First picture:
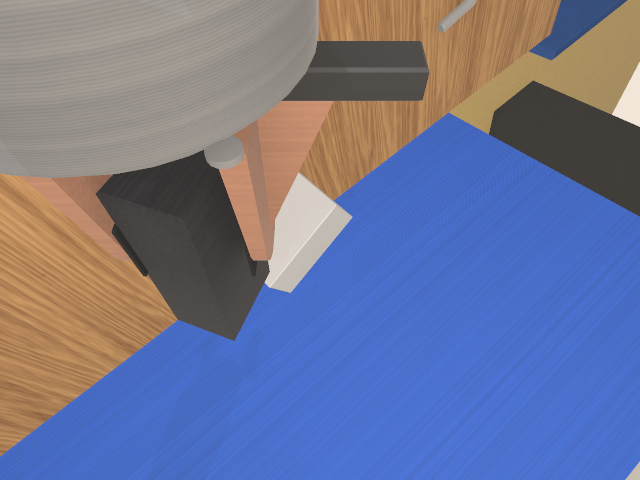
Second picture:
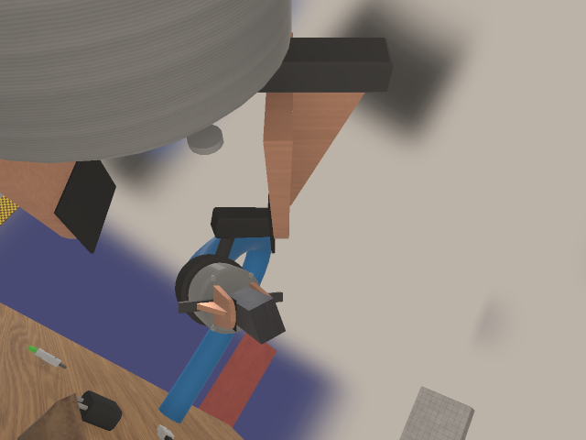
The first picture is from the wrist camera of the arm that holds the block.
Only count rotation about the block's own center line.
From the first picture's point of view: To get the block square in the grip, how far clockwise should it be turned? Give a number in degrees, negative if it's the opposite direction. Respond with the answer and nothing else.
-20
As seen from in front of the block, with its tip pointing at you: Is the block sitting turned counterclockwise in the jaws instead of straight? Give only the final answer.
yes
